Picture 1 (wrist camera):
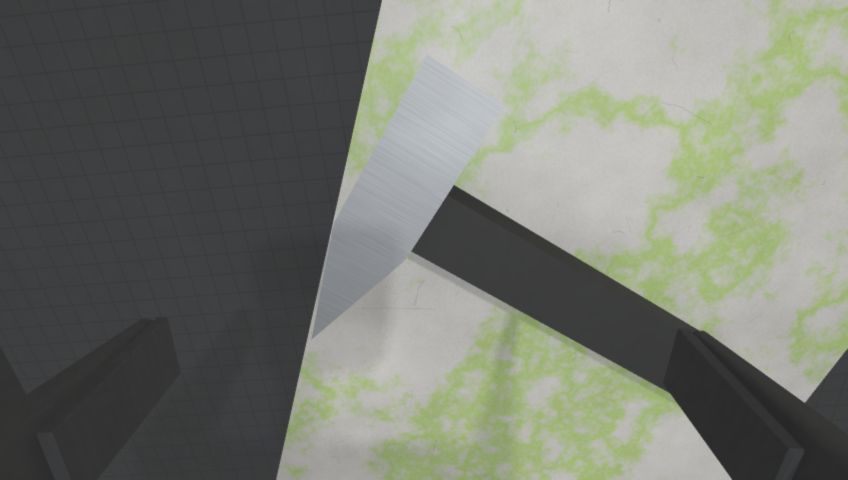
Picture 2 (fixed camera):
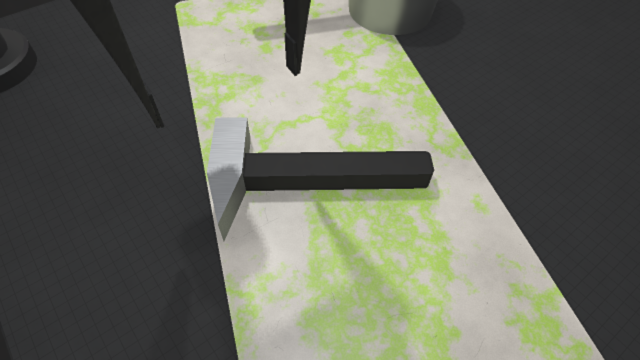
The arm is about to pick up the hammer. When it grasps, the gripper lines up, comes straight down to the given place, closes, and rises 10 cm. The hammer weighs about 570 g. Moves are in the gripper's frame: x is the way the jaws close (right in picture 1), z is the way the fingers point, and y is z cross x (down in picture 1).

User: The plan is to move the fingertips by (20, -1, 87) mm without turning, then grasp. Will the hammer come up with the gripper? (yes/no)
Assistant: no
